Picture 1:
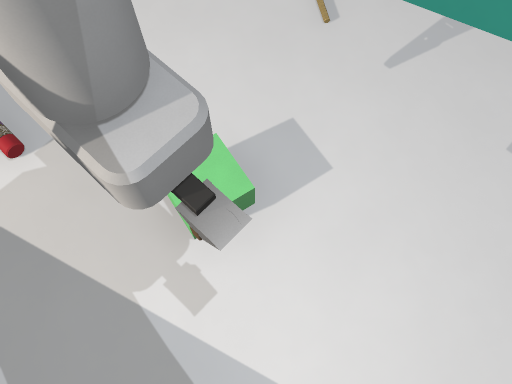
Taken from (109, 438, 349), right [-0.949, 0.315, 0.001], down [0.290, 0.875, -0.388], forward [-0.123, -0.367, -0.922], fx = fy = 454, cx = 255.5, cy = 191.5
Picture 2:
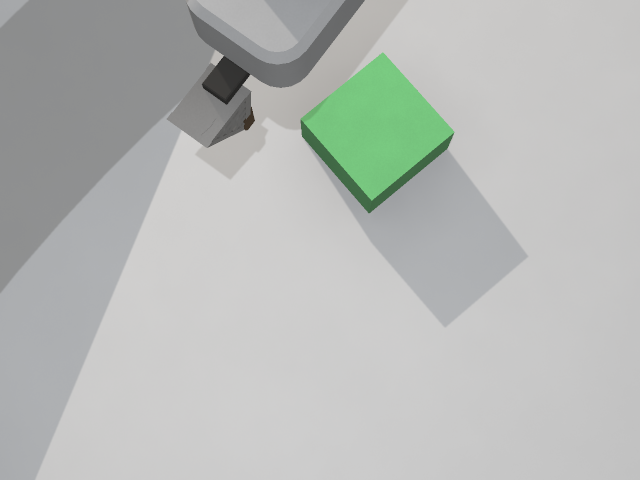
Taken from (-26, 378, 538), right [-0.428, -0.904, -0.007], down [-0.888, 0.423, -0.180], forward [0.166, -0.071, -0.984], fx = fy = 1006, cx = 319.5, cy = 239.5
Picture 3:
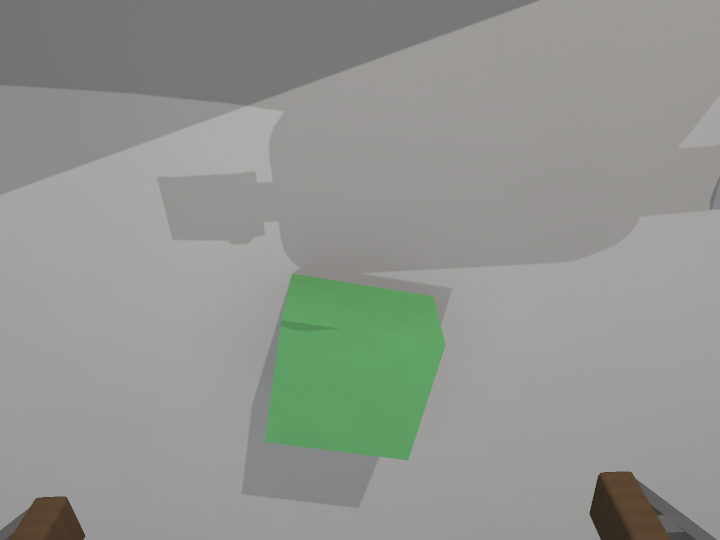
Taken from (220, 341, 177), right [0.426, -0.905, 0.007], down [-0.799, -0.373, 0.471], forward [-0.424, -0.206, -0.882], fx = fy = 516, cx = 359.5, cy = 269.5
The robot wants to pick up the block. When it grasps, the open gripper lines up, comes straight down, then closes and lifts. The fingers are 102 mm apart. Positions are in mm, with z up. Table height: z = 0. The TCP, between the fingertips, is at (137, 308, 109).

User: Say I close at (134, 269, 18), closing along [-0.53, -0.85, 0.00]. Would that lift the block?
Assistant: No
